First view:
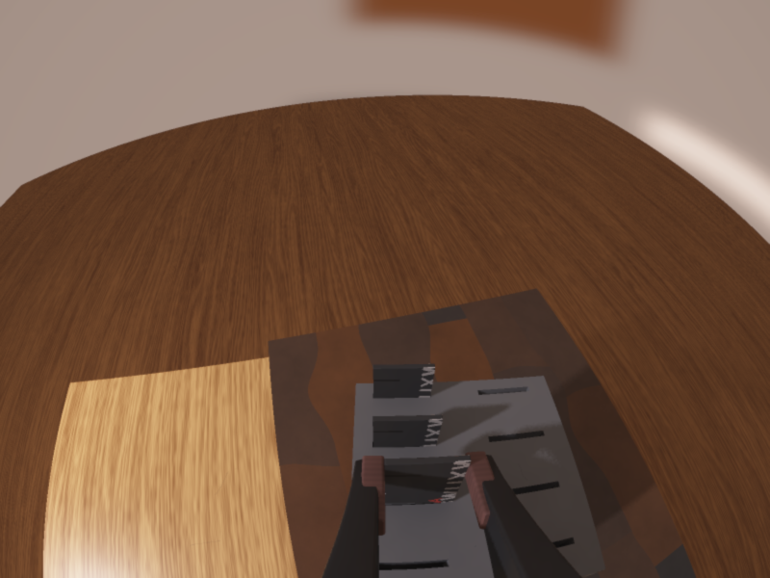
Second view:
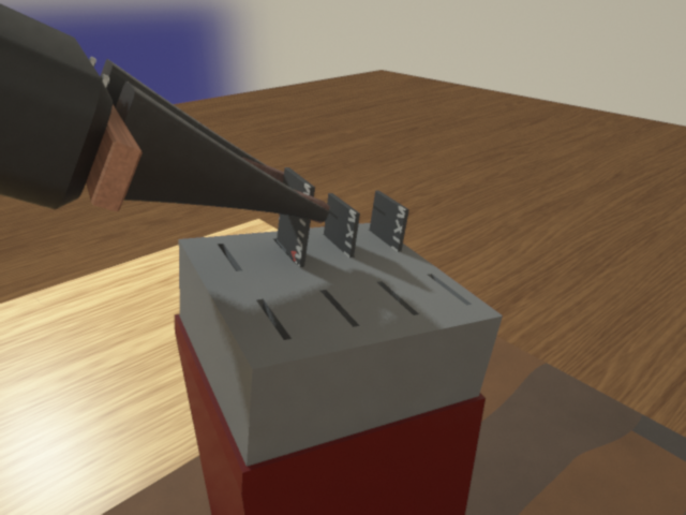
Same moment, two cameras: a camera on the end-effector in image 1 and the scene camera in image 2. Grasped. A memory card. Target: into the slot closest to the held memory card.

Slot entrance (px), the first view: (407, 501)
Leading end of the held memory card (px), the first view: (418, 501)
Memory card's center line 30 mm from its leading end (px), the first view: (427, 463)
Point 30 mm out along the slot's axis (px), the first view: (414, 467)
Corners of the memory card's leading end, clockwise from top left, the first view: (383, 499), (452, 496), (452, 501), (383, 504)
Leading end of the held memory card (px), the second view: (289, 254)
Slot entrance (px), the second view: (286, 250)
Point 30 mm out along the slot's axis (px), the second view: (292, 179)
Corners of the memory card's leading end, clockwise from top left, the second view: (276, 242), (281, 241), (304, 267), (299, 267)
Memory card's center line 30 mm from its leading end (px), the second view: (298, 181)
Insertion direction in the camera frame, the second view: [-0.12, 0.89, 0.43]
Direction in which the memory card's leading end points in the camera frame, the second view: [-0.15, 0.90, 0.41]
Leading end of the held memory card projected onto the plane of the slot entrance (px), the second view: (289, 254)
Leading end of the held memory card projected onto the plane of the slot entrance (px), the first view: (418, 501)
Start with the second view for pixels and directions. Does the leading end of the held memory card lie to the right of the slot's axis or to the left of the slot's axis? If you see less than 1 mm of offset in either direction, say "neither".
Right
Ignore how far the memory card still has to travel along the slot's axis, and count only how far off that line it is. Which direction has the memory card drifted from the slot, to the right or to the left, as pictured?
It has drifted to the right.
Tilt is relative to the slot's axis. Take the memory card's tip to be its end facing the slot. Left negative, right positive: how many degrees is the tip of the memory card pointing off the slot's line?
-2°
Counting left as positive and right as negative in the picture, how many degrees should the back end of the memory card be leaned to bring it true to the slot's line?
2°
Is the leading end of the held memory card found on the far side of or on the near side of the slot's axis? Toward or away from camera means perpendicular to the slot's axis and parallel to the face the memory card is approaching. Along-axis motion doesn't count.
Near side
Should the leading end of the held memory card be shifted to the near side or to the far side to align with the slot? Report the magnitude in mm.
Far side, 3.4 mm
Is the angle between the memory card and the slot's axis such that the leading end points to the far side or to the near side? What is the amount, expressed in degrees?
Near side, 1°
